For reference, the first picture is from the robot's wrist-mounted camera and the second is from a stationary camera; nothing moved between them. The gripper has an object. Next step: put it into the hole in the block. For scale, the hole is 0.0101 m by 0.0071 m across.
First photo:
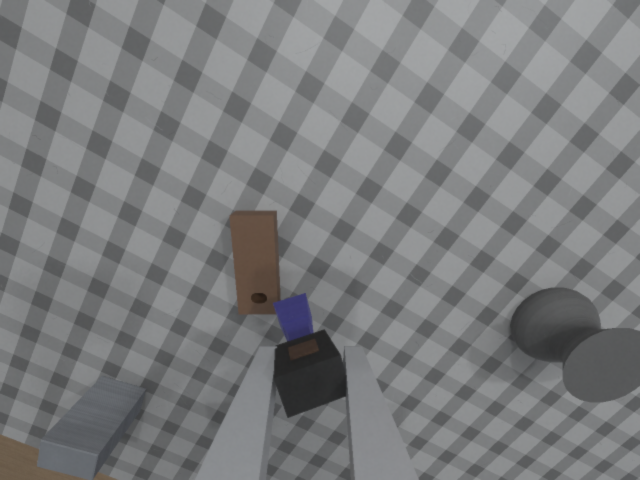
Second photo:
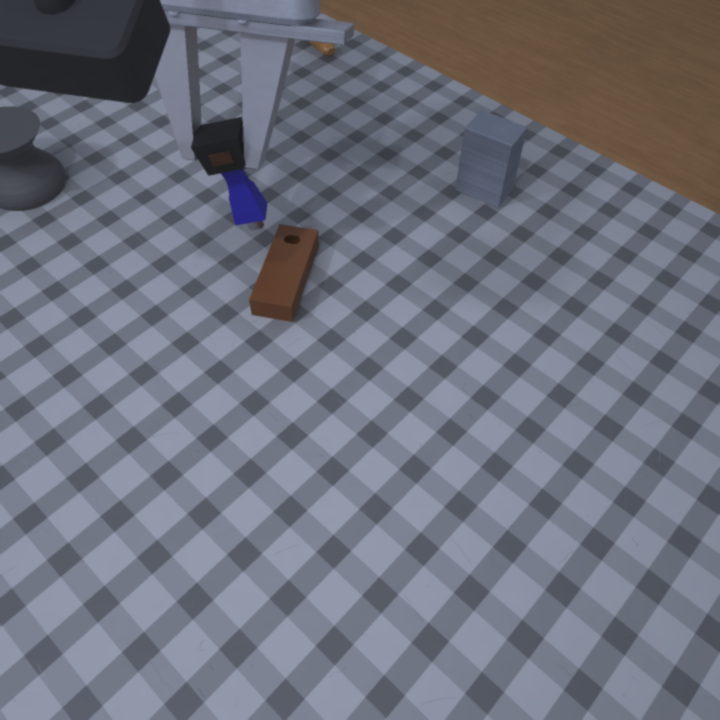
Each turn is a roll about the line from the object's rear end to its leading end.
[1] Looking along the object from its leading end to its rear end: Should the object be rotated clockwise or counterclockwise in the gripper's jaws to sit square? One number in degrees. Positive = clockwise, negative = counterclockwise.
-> -12
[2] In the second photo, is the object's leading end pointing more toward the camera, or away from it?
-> Away
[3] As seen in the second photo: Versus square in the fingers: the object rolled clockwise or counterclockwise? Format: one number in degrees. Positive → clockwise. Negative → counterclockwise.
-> -12
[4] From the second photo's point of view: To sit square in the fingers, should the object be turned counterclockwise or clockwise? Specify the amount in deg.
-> 12° clockwise
